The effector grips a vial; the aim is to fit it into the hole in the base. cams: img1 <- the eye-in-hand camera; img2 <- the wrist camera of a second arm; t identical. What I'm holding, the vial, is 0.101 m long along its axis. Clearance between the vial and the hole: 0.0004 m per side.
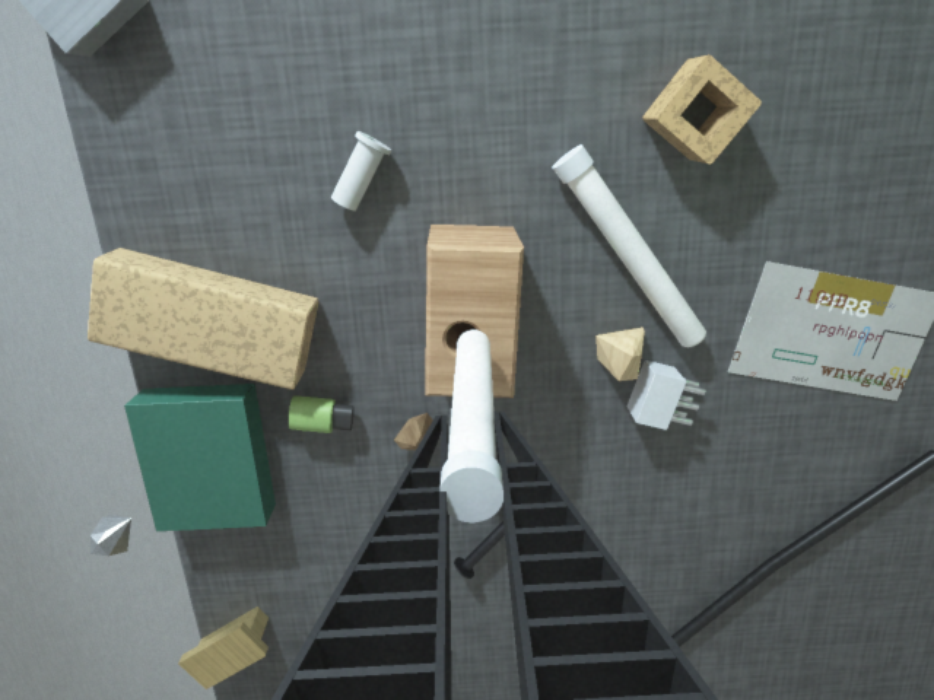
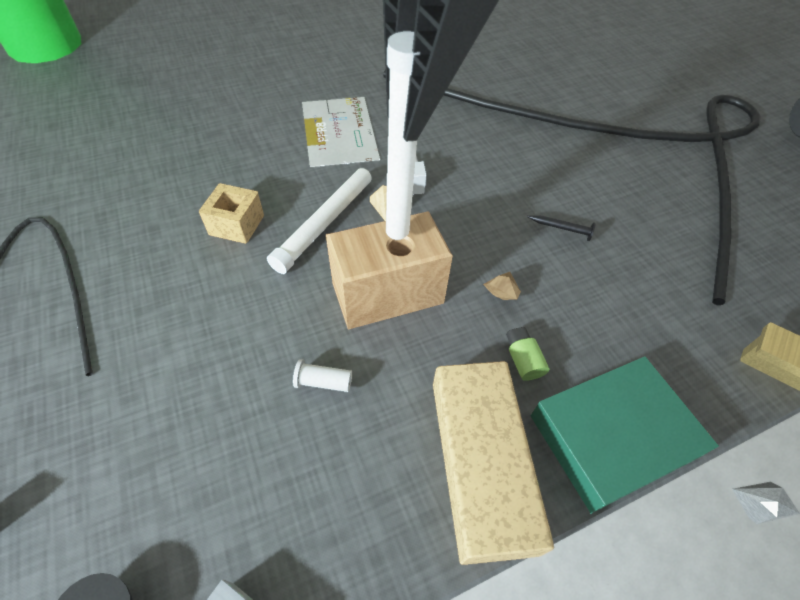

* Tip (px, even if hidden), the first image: (473, 344)
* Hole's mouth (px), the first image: (462, 339)
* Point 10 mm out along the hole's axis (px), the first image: (462, 348)
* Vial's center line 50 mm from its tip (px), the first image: (473, 401)
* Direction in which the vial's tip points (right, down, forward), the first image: [0.02, -0.35, 0.94]
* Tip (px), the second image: (397, 231)
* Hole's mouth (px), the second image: (400, 245)
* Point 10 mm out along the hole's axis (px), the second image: (401, 232)
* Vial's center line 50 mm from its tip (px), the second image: (401, 156)
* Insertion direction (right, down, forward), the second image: [-0.02, 0.58, 0.82]
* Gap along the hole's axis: 6.7 mm
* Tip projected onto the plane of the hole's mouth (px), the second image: (397, 240)
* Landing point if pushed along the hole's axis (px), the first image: (473, 338)
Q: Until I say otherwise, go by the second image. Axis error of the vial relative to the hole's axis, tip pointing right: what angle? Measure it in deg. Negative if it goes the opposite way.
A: -0.8
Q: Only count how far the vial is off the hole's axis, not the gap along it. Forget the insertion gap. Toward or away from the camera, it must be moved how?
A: Toward the camera
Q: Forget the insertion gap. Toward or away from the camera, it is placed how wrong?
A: Too far away from the camera
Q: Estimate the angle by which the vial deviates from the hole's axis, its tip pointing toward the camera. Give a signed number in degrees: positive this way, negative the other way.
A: -1.9
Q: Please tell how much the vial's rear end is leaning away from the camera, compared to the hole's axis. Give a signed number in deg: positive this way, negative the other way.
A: -1.9
